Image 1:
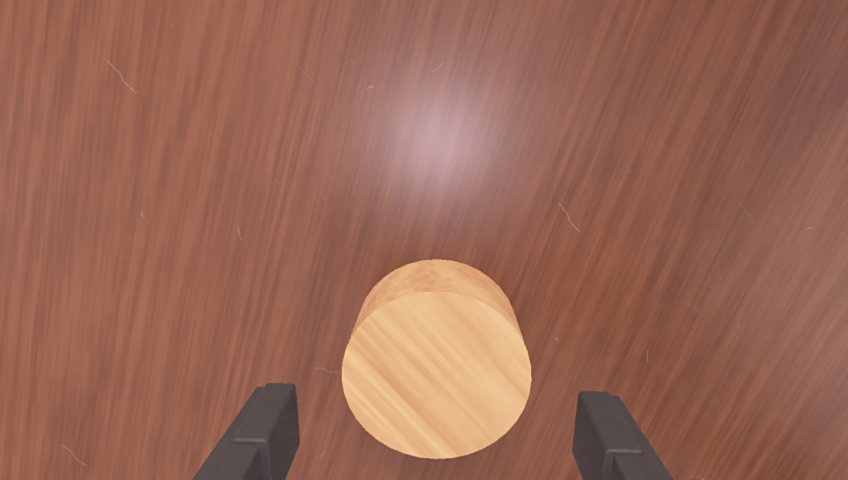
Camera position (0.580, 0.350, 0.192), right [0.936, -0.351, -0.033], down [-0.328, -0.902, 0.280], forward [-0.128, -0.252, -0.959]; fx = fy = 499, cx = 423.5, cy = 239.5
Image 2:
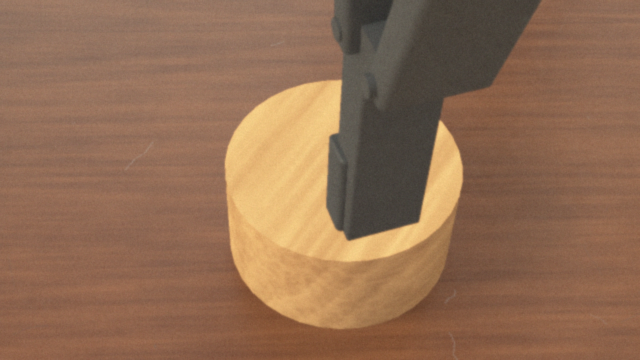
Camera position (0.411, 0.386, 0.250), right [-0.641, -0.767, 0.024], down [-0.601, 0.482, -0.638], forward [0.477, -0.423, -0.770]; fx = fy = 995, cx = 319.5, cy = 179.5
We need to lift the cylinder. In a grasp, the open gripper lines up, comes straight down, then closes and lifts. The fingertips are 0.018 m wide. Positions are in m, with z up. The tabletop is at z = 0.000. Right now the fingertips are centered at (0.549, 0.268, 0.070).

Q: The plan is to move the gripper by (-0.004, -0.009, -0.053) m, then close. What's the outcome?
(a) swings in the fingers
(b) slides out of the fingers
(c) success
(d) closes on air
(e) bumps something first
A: c

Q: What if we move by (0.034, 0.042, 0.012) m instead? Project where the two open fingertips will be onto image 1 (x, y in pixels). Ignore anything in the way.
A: (339, 257) and (680, 263)

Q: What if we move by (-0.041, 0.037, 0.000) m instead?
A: (111, 348) and (392, 355)

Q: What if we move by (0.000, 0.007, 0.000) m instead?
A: (287, 394) and (566, 401)

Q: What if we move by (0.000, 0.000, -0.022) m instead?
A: (317, 372) and (556, 378)

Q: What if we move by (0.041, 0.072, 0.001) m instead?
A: (330, 119) and (664, 122)
